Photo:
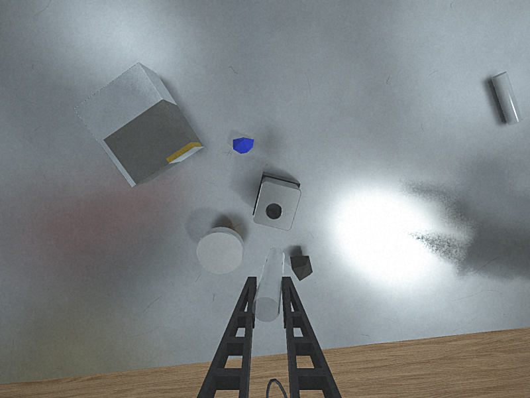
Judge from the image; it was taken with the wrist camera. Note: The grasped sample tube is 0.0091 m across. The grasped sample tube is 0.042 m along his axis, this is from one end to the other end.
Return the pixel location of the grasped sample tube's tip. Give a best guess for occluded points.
[275, 255]
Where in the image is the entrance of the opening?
[273, 211]
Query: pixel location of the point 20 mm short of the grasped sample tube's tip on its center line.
[272, 275]
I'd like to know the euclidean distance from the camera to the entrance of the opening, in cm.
17.5 cm
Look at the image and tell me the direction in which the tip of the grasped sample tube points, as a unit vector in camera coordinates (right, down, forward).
[0.10, -0.18, 0.98]
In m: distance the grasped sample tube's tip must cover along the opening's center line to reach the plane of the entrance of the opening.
Unclear from this far: about 0.0430 to 0.0620 m. A closer look would settle it.
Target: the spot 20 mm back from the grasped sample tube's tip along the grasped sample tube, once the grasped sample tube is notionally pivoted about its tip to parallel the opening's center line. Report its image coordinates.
[277, 277]
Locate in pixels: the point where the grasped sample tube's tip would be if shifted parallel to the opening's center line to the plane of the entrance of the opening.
[273, 218]
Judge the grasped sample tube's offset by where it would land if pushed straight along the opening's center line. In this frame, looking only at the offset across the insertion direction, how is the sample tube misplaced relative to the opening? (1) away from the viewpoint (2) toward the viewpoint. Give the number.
1
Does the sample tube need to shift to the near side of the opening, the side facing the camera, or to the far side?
near
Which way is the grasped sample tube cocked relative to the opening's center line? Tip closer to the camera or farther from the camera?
farther
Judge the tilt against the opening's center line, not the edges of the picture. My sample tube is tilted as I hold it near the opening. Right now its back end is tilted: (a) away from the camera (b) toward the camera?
b
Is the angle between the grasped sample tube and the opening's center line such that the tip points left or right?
right
